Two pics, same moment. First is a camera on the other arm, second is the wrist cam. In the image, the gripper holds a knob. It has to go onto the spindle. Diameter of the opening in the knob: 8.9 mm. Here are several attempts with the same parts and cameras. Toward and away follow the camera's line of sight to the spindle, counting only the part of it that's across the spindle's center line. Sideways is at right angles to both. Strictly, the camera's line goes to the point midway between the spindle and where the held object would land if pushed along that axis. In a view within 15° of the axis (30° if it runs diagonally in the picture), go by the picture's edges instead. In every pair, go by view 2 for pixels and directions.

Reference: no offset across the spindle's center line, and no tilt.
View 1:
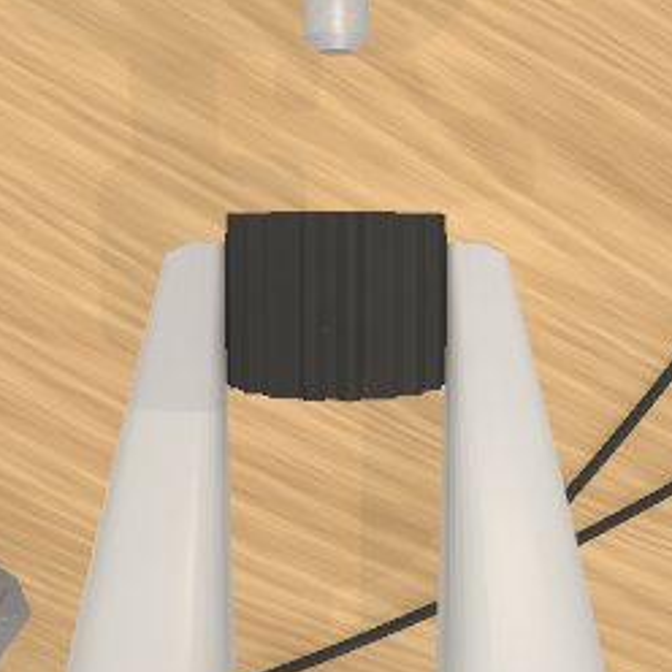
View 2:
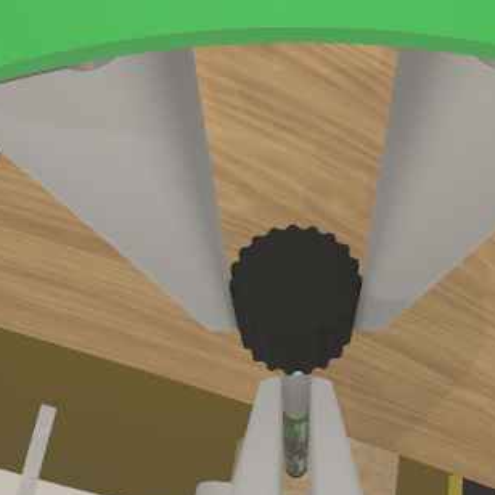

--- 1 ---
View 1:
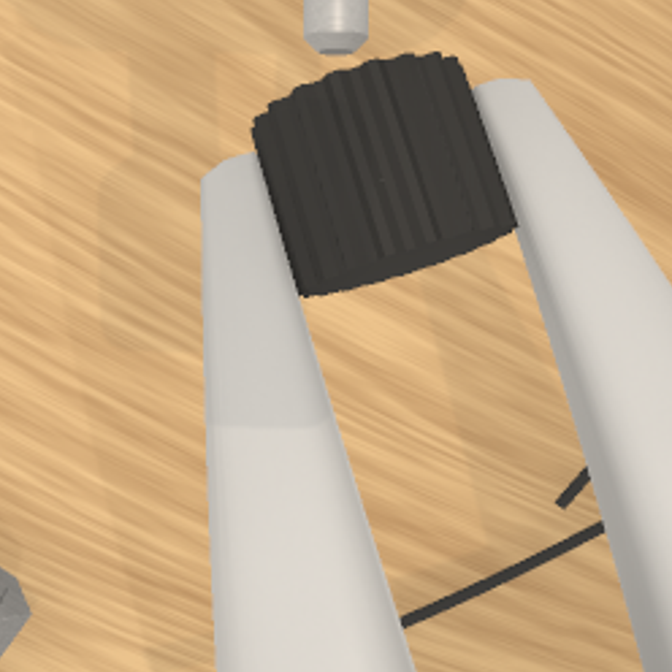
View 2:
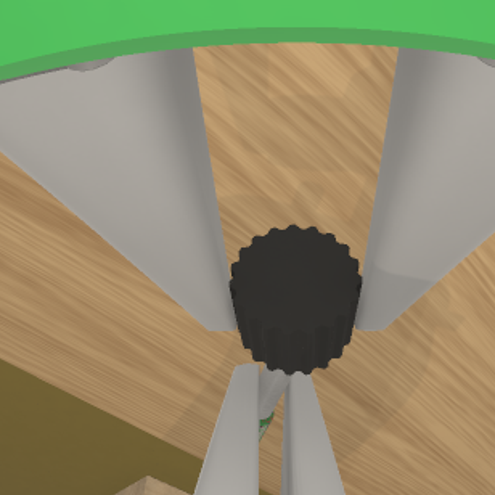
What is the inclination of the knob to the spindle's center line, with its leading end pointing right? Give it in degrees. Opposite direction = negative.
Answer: 12
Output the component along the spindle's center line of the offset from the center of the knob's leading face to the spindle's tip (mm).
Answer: 6.7 mm

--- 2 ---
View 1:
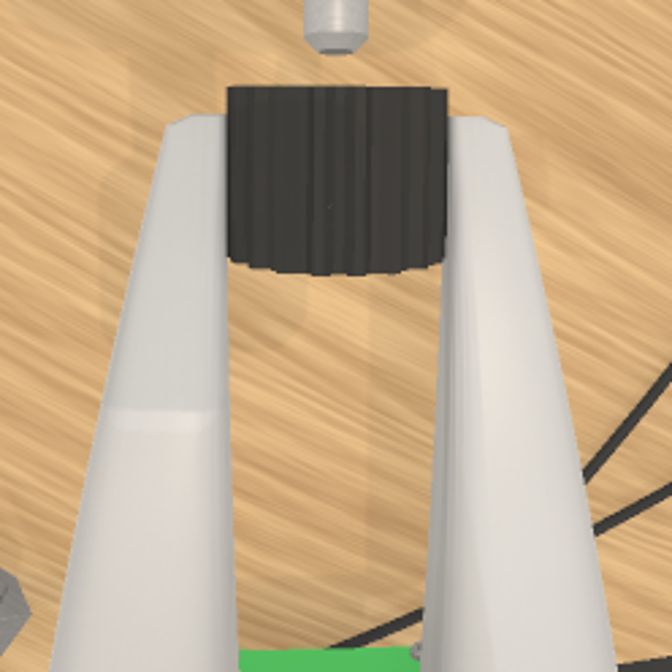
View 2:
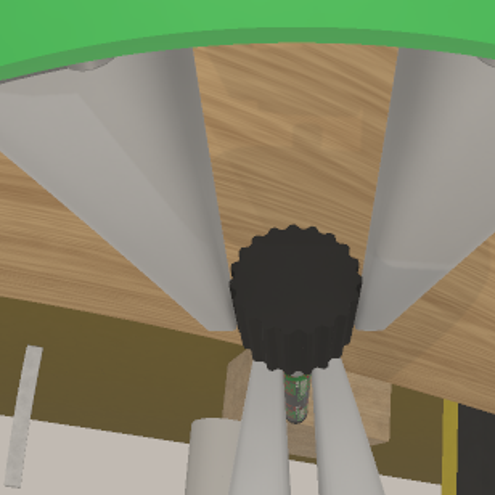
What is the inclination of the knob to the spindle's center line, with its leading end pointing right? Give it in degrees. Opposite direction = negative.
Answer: 0
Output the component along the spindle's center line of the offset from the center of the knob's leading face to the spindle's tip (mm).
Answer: 5.0 mm

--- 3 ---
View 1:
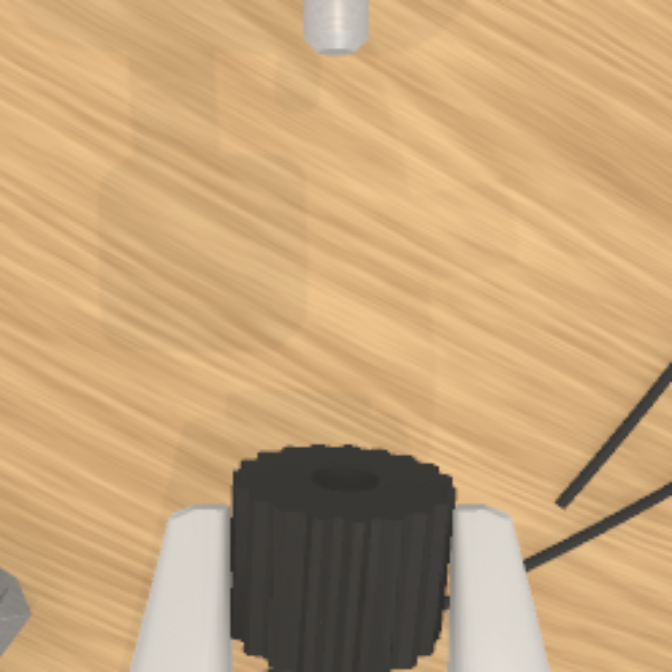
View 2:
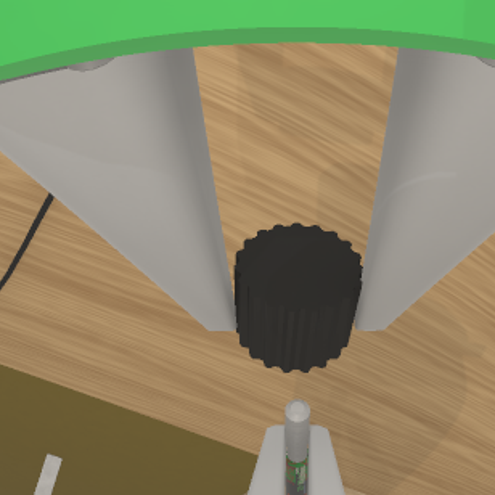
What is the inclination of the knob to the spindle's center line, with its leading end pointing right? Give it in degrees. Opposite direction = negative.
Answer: -4
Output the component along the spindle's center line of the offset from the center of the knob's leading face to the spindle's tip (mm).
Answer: 54.9 mm
